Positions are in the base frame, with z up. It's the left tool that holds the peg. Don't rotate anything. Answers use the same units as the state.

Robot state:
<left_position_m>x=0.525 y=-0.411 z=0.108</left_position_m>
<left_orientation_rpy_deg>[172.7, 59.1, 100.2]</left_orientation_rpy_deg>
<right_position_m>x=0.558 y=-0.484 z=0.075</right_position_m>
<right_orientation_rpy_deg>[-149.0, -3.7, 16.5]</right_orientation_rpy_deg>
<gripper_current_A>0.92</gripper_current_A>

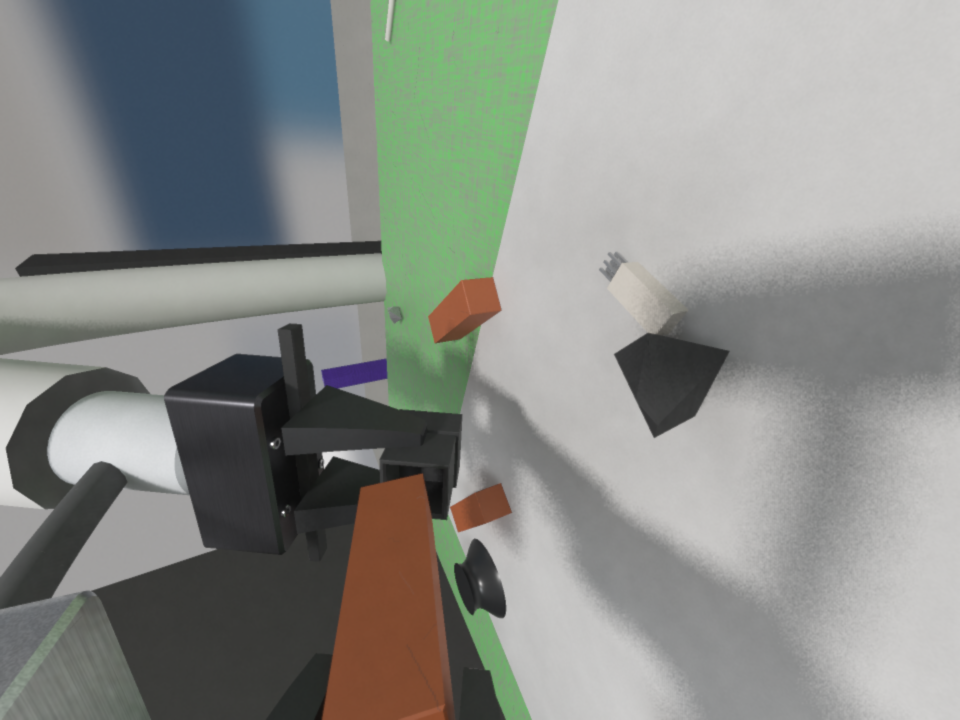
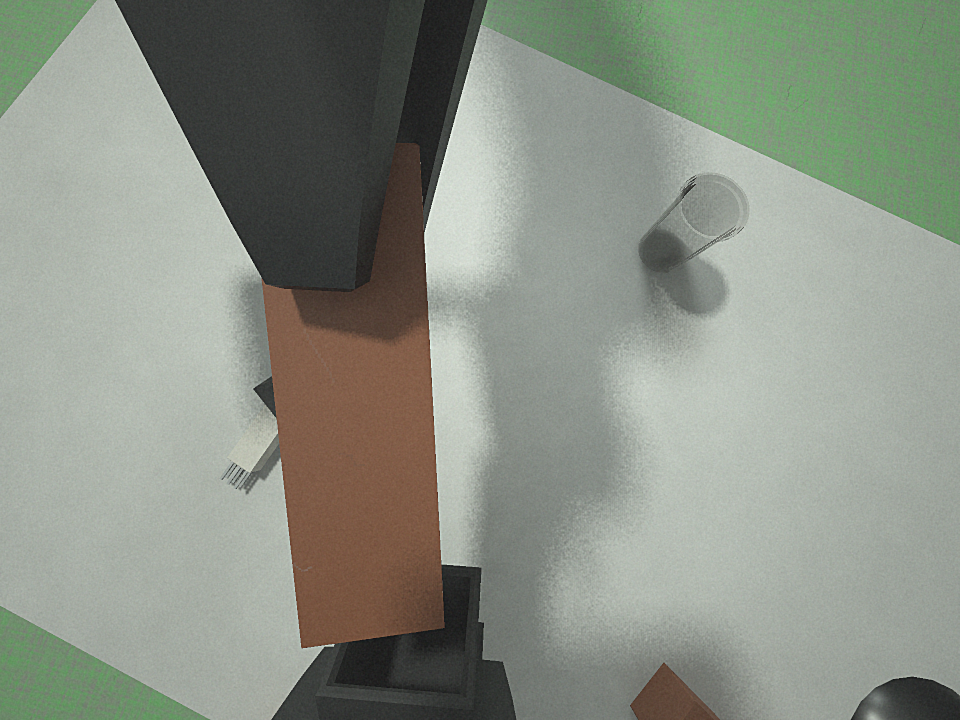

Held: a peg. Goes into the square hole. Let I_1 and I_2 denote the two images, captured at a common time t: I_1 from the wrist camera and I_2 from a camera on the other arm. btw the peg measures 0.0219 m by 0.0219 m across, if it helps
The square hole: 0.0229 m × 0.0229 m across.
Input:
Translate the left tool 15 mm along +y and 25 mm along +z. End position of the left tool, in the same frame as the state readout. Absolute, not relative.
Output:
x=0.525 y=-0.396 z=0.133
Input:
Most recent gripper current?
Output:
0.92 A
